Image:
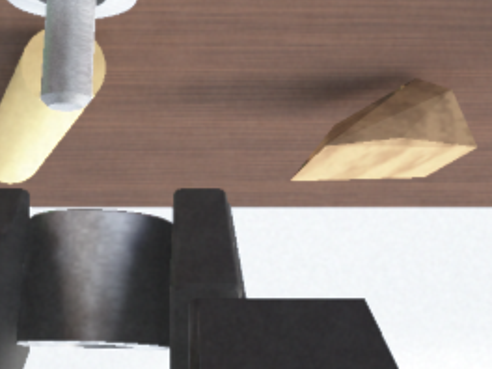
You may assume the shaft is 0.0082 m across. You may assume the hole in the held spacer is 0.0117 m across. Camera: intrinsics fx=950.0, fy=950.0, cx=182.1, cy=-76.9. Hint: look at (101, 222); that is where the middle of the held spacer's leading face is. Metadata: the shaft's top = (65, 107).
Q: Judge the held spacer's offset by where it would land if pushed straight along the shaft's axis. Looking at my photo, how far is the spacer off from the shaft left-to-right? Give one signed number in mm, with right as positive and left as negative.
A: +6 mm
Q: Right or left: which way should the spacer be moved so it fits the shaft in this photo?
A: left
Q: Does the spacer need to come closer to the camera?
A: No.
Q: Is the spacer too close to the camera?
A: Yes.
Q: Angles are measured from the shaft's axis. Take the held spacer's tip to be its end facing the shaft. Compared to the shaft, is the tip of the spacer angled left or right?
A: Right.
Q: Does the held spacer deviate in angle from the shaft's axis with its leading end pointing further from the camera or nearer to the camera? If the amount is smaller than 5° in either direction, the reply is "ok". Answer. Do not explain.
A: ok
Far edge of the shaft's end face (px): (65, 111)
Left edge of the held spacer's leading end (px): (28, 218)
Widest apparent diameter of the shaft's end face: 34 px
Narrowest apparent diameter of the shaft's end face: 9 px
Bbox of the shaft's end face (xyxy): [48, 103, 82, 111]
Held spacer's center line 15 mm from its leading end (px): (94, 330)
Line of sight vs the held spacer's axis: 81°
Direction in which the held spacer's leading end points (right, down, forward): [0.03, -0.89, 0.45]
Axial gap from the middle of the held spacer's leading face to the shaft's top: 18 mm
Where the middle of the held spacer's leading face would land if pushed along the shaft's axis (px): (105, 105)
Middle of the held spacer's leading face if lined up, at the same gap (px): (59, 223)
